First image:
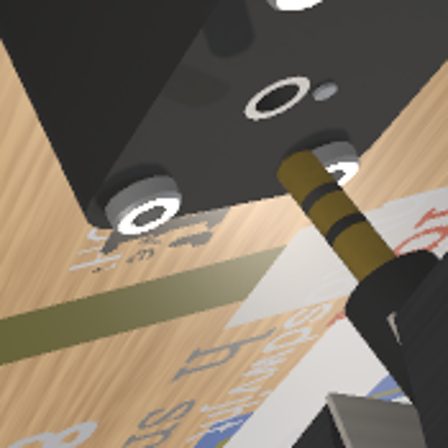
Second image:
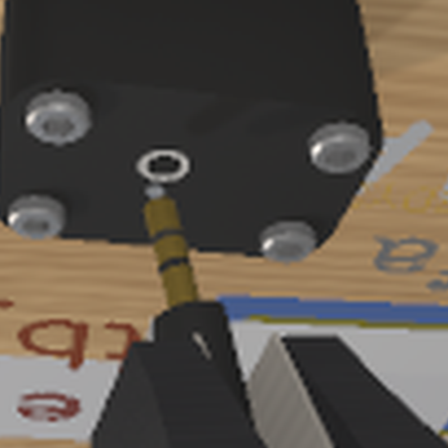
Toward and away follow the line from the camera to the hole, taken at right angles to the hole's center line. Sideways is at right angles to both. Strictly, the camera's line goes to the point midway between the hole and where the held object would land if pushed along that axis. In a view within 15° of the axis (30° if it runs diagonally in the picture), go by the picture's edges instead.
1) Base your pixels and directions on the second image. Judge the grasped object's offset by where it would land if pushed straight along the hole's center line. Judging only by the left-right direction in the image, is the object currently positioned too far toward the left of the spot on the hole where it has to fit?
Yes
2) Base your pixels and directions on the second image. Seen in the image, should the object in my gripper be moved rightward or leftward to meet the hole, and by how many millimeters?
Rightward, 0.8 mm
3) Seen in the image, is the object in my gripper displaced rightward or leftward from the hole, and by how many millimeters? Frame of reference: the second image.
Leftward, 0.8 mm
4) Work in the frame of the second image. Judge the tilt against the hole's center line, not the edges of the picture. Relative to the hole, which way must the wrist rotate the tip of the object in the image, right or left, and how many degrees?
Right, 12 degrees
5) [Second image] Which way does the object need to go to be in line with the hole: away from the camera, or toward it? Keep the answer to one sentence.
It needs to go away from the camera.
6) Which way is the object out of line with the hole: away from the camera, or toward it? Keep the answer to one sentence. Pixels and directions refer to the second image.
It is out of line toward the camera.
